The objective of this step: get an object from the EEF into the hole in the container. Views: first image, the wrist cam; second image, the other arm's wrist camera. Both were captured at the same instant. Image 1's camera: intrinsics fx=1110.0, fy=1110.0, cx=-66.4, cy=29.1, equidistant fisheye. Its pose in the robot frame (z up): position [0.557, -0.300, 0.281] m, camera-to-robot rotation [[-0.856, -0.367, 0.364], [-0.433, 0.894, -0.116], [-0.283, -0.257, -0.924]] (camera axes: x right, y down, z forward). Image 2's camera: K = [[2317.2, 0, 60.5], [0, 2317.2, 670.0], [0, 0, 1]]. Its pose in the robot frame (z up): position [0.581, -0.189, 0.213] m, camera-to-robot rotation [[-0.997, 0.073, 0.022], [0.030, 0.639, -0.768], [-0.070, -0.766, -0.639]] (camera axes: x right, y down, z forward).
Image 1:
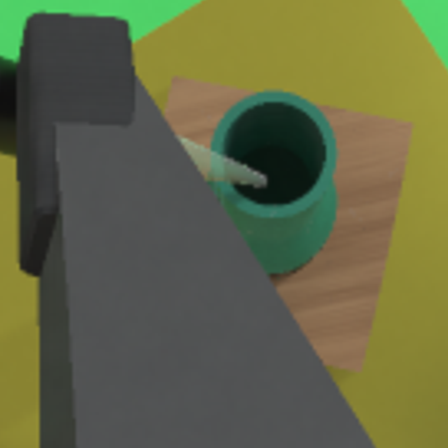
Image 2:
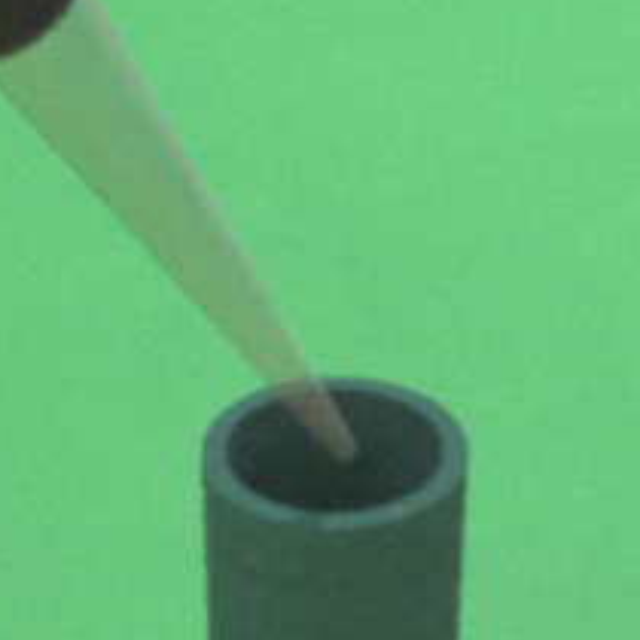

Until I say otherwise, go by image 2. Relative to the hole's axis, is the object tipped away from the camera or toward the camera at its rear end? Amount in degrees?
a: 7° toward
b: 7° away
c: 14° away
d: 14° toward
d
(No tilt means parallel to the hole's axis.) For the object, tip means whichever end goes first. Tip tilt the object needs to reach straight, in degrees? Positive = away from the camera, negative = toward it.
-14°
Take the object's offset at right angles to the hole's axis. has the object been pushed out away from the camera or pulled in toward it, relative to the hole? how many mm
pulled in toward the camera, 5 mm
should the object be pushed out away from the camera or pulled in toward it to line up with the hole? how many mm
pushed out away from the camera, 5 mm
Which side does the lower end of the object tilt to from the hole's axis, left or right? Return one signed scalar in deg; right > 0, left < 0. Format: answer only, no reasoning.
+26
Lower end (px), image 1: [262, 180]
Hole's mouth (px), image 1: [273, 153]
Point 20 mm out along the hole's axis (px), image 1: [275, 130]
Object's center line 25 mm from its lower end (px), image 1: [165, 153]
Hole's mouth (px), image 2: [333, 448]
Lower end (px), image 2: [346, 452]
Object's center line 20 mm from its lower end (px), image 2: [206, 262]
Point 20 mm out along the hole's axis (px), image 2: [335, 193]
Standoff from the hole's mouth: 3 mm
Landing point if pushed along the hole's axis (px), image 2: [345, 486]
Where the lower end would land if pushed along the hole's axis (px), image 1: [262, 183]
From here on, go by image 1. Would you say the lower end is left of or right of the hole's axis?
Left
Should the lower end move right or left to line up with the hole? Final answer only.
Right
